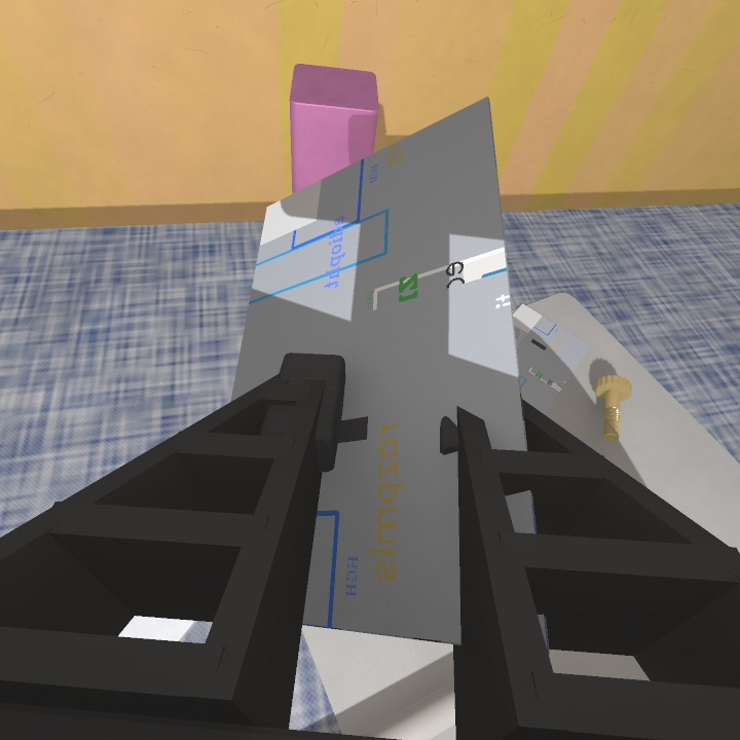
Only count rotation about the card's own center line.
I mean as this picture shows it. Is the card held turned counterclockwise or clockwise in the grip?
counterclockwise
